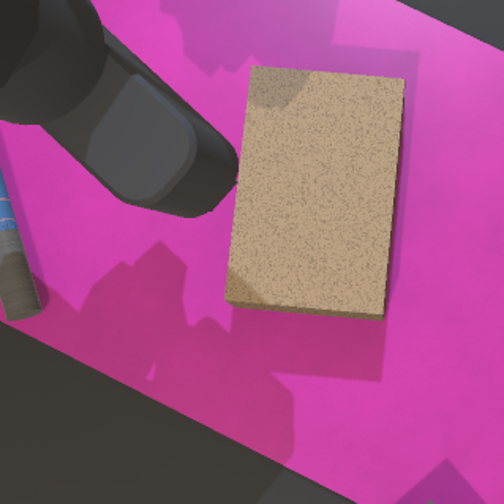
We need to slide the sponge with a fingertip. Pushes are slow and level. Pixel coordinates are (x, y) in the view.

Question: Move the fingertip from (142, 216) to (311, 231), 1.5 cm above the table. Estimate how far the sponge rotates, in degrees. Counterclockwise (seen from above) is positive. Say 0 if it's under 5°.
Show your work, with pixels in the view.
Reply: In the view, it goes mostly right.
The center of mass is at (318, 195).
The push's line passes below the center of mass.
Pushing right, below the center of mass, turns it counterclockwise.
Answer: 35
